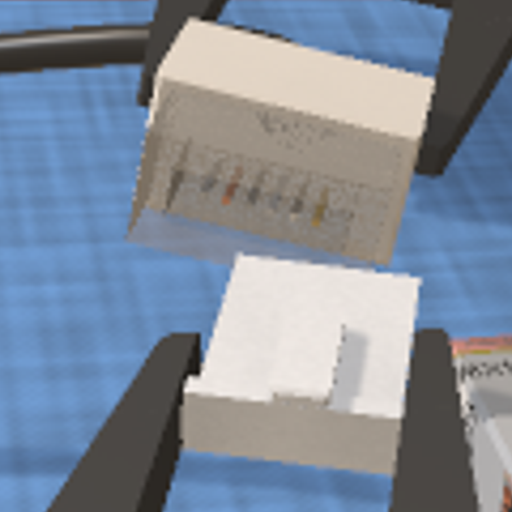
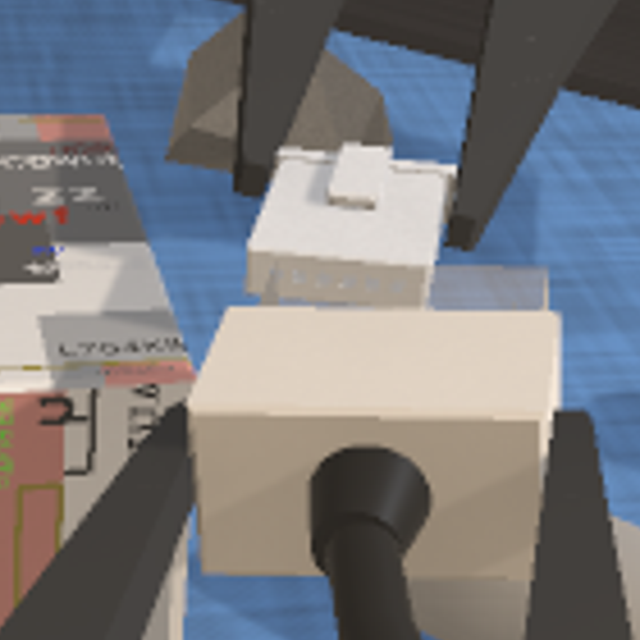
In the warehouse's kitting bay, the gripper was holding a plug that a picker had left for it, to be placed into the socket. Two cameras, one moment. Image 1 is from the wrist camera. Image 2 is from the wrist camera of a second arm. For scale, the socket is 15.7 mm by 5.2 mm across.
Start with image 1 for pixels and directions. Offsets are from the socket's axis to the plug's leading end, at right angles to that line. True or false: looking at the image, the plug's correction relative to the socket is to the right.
False
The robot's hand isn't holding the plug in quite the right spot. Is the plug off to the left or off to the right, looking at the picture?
It's off to the right.
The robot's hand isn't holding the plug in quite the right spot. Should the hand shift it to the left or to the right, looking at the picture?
It should shift it to the left.
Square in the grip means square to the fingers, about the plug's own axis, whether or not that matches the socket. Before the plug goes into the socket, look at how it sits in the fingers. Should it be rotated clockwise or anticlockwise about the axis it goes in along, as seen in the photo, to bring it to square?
It should be rotated anticlockwise.
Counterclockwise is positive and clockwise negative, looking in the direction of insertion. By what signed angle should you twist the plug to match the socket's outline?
-6°
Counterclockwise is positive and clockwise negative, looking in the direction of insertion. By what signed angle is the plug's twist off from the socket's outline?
+6°
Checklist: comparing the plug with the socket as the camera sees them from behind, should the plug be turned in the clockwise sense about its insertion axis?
Yes
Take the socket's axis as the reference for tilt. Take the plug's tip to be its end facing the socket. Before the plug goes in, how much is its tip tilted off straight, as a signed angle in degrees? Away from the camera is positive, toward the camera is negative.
-2°
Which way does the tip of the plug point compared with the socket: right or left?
Left
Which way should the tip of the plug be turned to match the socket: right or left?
Right
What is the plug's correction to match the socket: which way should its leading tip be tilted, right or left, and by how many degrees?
Right, 2 degrees
